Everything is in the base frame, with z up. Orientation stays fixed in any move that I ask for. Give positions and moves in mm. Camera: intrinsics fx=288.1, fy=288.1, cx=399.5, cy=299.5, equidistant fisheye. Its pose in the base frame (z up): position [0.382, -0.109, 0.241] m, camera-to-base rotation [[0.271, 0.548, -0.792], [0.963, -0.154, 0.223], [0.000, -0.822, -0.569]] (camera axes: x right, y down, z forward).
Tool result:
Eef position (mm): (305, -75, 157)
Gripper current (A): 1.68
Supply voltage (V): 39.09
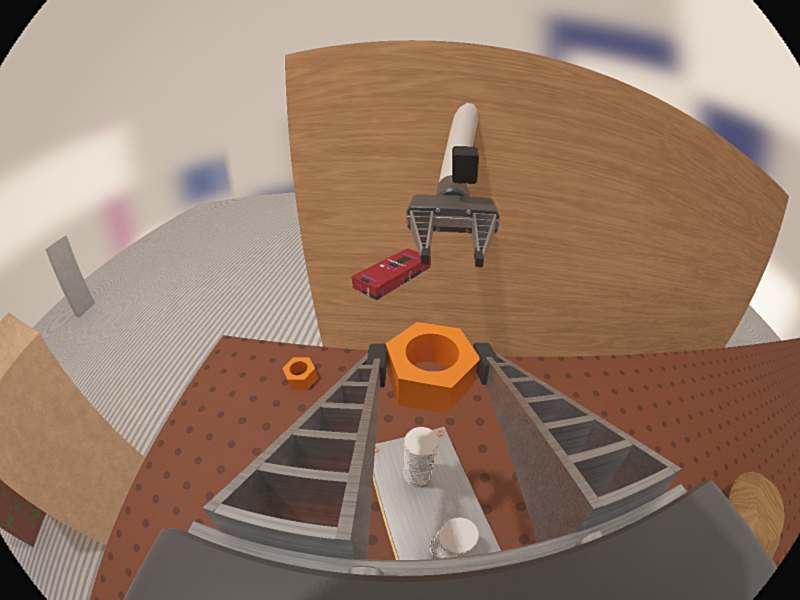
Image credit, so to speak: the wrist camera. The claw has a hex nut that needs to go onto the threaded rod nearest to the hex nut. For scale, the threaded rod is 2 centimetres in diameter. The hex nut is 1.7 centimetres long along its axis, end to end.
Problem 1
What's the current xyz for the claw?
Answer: (305, -75, 157)
